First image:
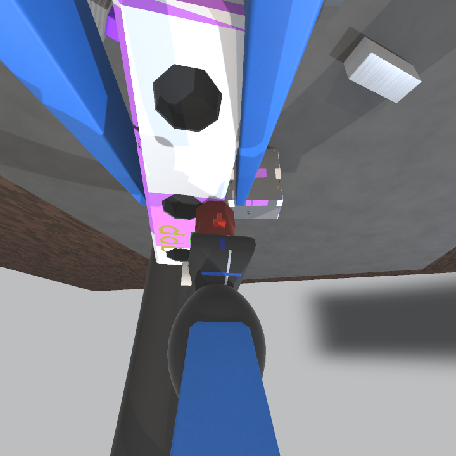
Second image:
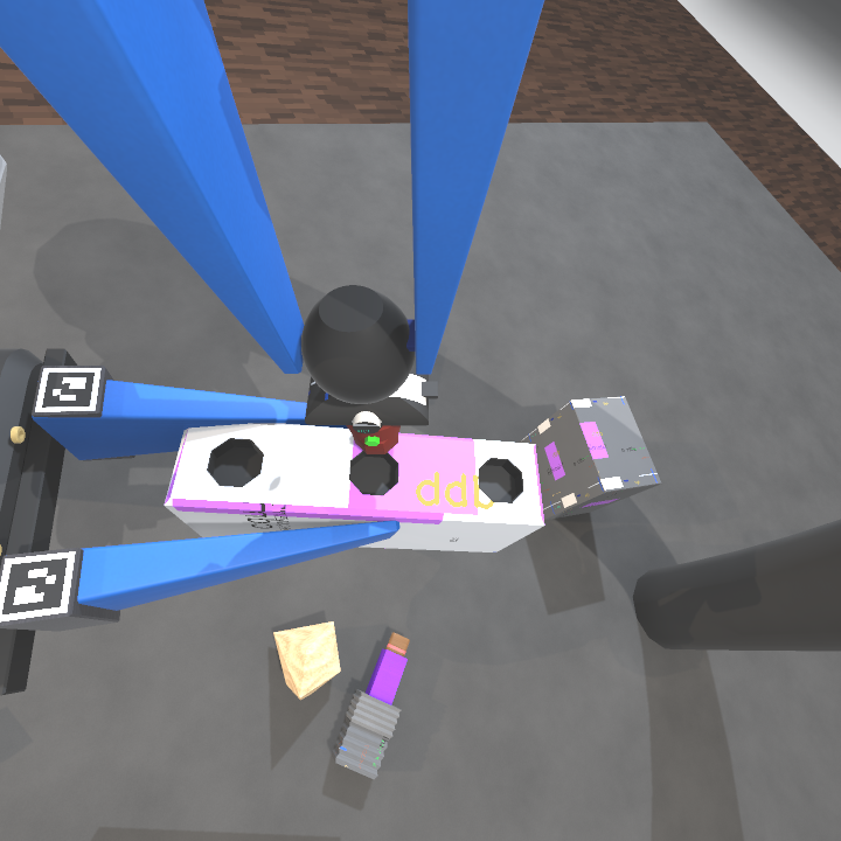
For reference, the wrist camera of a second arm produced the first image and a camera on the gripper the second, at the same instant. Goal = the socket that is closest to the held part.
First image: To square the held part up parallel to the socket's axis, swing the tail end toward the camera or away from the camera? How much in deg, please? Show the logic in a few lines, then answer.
If it were straight, the held part would be seen about 55° from end-on
It's seen about 45° from end-on
Its tail end leans 55 - 45 = 10° toward the camera, so its leading end points away from the camera
So: Away, 10 degrees

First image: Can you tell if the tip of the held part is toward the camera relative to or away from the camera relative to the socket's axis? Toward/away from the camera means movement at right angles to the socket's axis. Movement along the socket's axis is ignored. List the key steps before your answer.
The first image: leading end at (214, 213), socket at (183, 207)
The second image: leading end at (377, 435), socket at (374, 471)
Let g be the gap along the axis, d the offset away from the first image's camera, and s the offset to the right in the first image
s ≈ 13.2 mm
In the first image it looks 1.0 mm out along the axis: 0.81 g + 0.59 d - 0.05 s = 1.0
In the second image it looks -2.2 mm across the axis (right is positive): 0.98 d - 0.22 s = -2.2
Solving: g = 1.5 mm, d = 0.7 mm
So: Away
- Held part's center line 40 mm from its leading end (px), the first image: (216, 303)
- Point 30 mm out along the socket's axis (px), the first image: (176, 276)
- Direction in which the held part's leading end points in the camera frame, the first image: [-0.05, -0.74, 0.67]
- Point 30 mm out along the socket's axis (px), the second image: (383, 436)
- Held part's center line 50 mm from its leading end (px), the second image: (360, 354)
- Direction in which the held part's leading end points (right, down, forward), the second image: [0.00, 0.45, 0.89]
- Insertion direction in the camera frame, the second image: [-0.18, 0.44, 0.88]
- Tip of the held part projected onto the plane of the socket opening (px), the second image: (376, 437)
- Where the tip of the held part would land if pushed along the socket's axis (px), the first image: (214, 211)
